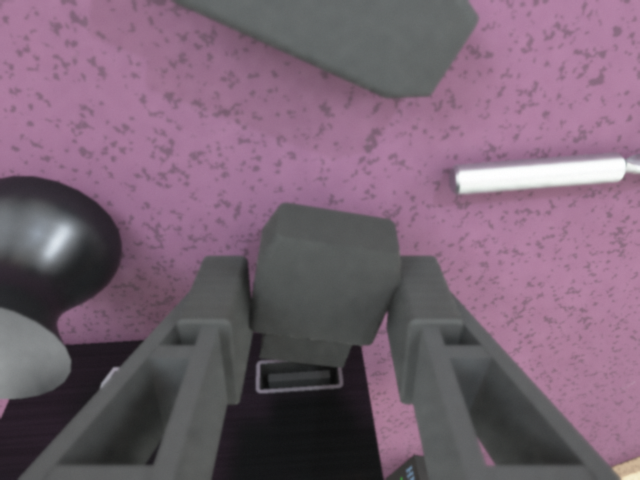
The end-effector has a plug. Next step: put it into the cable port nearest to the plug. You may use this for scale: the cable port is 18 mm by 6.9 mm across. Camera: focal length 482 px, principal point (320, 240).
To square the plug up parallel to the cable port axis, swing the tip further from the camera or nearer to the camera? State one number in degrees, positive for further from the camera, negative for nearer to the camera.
-1
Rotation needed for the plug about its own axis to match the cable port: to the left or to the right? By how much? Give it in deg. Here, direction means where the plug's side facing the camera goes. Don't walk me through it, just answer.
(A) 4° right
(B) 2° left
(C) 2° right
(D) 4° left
A
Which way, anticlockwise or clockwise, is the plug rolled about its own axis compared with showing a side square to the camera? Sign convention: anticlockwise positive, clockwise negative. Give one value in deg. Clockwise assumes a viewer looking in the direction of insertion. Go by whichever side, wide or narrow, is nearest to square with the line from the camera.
+12
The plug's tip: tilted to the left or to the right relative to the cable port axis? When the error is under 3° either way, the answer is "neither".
left
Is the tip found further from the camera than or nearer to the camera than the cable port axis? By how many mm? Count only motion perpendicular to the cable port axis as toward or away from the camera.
1.5 mm nearer
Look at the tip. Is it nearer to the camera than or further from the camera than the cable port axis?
nearer
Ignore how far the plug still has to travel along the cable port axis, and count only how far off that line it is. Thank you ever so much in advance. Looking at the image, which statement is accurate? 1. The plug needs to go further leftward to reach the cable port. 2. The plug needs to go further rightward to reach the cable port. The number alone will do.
1
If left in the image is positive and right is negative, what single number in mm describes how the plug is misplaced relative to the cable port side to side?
-0.9 mm
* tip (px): (302, 350)
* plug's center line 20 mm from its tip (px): (320, 287)
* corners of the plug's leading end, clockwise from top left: (262, 333), (341, 343), (342, 368), (259, 358)
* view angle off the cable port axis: 33°
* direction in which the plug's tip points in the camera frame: [-0.20, 0.73, 0.65]
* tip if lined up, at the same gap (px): (297, 345)
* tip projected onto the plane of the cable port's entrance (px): (303, 379)
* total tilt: 12°
